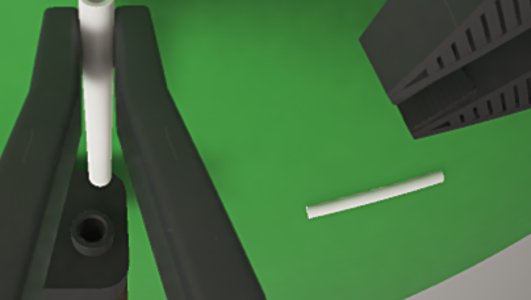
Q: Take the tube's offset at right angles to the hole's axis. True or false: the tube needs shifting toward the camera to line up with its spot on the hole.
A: True
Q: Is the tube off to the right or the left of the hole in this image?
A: The right
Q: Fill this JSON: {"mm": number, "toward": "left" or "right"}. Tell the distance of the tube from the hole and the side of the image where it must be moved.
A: {"mm": 3.9, "toward": "left"}
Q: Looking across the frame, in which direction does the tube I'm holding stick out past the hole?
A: To the right.
